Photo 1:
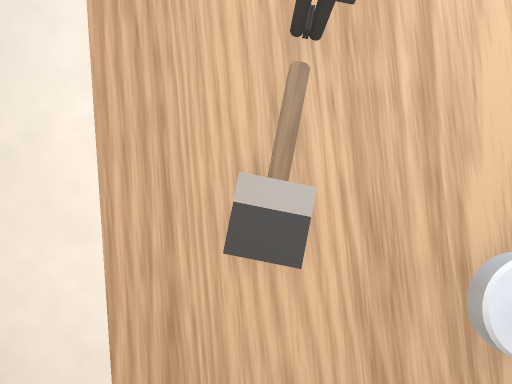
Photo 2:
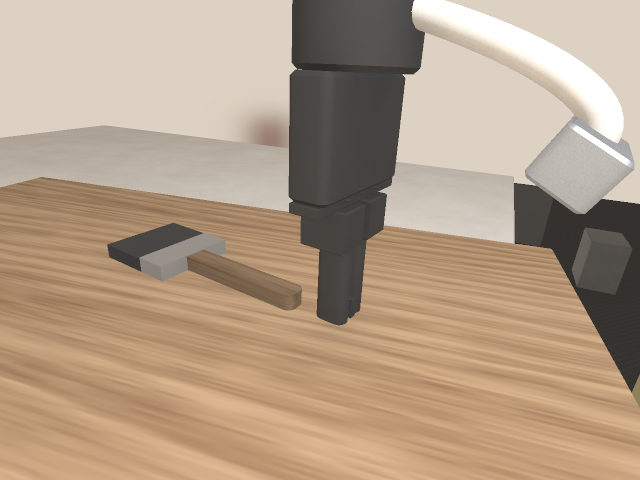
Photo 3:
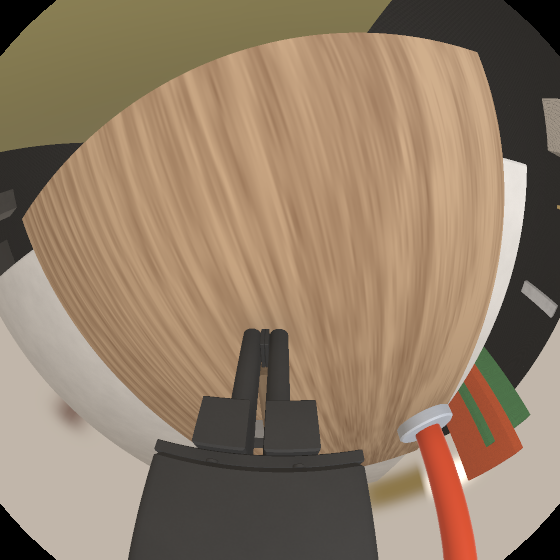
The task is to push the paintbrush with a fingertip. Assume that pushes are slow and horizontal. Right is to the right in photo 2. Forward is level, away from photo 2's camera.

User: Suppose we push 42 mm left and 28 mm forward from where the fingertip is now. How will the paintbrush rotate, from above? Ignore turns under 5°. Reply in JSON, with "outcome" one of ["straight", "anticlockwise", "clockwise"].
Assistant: {"outcome": "straight"}
